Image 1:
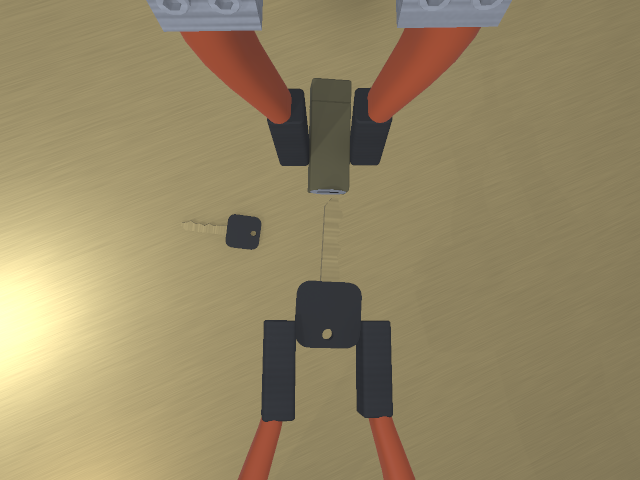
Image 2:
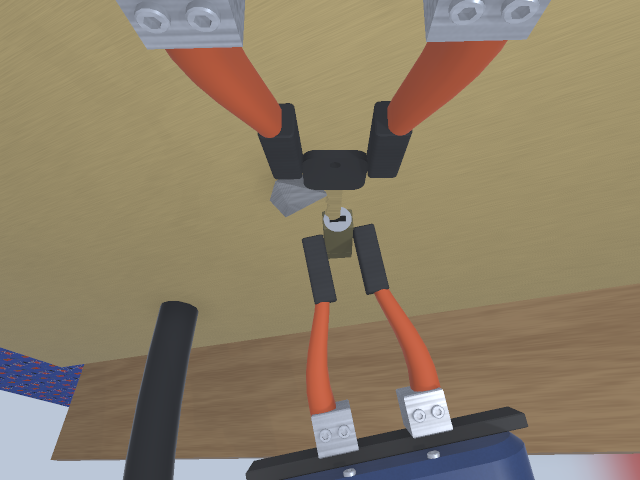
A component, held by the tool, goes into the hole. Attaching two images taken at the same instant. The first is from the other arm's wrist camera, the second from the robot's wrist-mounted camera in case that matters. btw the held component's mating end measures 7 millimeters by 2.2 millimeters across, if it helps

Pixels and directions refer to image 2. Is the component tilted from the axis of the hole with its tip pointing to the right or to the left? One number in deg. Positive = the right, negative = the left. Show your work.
Tip at (332, 217)
50 mm back along its center line: (335, 158)
If it were straight, that would be at (329, 154)
The difference has a component of 5.8 px to the right
At about 2.88 px/mm, that's 5.8 / 2.88 = 2.0 mm
Its tail end leans asin(2.0 / 50) = 2° that way, so its tip points to the left
Answer: -2
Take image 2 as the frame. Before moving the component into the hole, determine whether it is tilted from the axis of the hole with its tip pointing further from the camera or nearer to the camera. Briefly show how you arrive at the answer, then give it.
If it were straight, the component would be seen about 26° from end-on
It's seen about 24° from end-on
Its tail end leans 26 - 24 = 2° nearer to the camera, so its tip points further from the camera
Answer: Further
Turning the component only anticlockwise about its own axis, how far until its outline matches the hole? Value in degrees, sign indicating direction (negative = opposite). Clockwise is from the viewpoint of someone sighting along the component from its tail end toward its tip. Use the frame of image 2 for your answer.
+3
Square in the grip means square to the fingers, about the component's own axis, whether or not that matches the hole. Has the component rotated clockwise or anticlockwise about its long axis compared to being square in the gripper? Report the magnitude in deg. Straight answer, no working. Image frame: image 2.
0 degrees
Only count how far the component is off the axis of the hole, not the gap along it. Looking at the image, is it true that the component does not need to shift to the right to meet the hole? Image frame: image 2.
No
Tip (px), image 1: (334, 198)
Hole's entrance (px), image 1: (327, 192)
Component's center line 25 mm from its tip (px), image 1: (330, 267)
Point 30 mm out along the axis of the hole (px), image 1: (326, 275)
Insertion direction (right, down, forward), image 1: [0.02, -1.00, 0.02]
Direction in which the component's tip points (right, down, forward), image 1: [0.06, -1.00, 0.07]
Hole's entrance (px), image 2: (337, 218)
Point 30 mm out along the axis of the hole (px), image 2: (336, 185)
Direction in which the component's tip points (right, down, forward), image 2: [0.01, 0.36, 0.93]
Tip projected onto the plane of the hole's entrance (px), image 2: (332, 219)
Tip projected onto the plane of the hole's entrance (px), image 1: (334, 192)
